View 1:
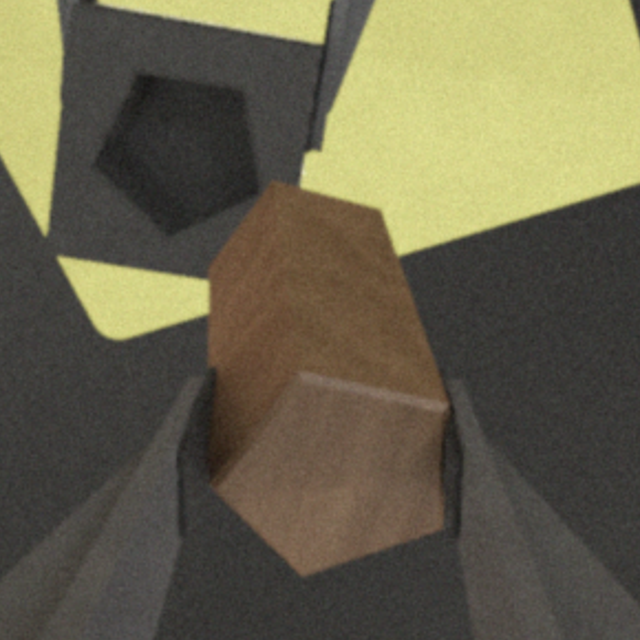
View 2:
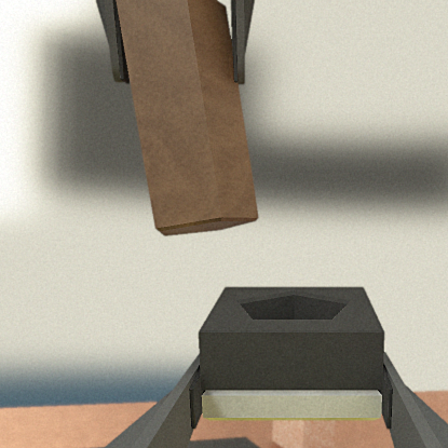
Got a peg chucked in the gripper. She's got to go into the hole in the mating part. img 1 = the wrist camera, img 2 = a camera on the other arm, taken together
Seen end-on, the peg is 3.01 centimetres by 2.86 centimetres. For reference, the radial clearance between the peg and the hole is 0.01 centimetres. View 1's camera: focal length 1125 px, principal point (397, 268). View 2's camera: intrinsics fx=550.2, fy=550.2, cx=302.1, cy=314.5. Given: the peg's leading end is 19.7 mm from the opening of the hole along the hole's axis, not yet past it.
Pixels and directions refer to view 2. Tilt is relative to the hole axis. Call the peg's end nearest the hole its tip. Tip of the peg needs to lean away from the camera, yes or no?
Yes

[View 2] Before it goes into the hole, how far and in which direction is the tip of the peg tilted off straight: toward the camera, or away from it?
12° toward the camera

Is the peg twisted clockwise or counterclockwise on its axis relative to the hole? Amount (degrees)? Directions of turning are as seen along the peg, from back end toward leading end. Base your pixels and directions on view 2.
8 deg clockwise

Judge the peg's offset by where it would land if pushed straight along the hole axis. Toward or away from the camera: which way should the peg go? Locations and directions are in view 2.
Toward the camera

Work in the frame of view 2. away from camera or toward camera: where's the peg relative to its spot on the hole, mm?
away from camera, 13.7 mm

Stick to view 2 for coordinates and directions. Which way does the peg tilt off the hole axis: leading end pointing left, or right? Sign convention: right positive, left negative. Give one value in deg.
7

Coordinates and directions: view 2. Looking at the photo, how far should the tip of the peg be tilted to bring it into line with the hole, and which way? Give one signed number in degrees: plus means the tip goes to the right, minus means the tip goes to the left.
-7°

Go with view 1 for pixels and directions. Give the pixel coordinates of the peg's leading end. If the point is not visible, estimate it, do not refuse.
(304, 260)

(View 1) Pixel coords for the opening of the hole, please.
(179, 153)

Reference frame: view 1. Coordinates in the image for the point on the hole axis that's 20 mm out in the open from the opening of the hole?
(161, 170)

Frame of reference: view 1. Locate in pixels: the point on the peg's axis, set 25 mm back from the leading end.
(316, 333)

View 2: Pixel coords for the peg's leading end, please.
(204, 228)

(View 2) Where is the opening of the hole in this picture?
(293, 305)

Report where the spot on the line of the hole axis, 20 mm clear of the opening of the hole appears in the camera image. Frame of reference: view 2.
(292, 232)

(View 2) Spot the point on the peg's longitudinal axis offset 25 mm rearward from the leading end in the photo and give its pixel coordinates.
(190, 139)

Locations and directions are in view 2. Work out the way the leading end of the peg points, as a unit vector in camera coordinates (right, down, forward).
[0.15, 0.99, 0.09]

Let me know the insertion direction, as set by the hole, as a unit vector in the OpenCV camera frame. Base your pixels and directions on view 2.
[0.00, 0.96, 0.28]

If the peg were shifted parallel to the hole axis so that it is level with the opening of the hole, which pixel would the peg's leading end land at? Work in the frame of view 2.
(207, 295)

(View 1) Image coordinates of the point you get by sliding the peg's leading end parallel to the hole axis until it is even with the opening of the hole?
(308, 236)
